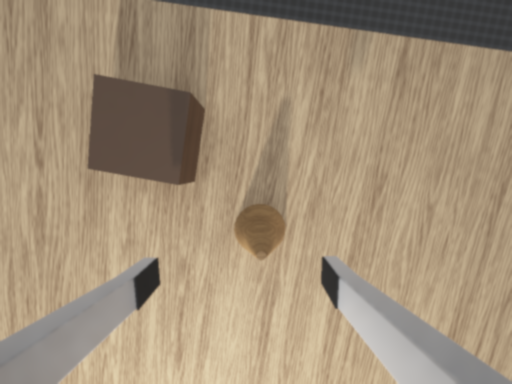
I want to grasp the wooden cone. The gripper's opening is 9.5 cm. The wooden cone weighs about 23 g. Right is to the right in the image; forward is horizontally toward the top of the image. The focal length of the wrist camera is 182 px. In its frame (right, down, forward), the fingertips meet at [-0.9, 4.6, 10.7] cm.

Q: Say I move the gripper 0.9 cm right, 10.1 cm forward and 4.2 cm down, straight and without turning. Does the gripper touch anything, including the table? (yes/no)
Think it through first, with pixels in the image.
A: Path of the gripper's tip: [240, 270] to [255, 113]
Height above the table: 6.7 cm to 2.5 cm
After 8.1 cm, a finger hits the plastic block at [183, 144].
Answer: yes

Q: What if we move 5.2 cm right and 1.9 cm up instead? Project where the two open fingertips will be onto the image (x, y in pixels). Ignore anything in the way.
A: [246, 292] and [443, 291]

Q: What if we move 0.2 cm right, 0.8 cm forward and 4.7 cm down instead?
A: [190, 231] and [304, 230]

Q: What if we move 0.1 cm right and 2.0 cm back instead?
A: [163, 301] and [321, 300]

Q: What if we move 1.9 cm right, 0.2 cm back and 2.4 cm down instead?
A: [204, 254] and [336, 253]

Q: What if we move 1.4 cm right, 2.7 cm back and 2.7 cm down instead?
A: [199, 284] and [325, 283]

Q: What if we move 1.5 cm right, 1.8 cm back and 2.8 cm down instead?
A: [201, 272] and [326, 271]

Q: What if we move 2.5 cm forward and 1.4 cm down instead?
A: [168, 223] and [315, 222]

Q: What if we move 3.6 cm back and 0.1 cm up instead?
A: [163, 326] and [318, 325]
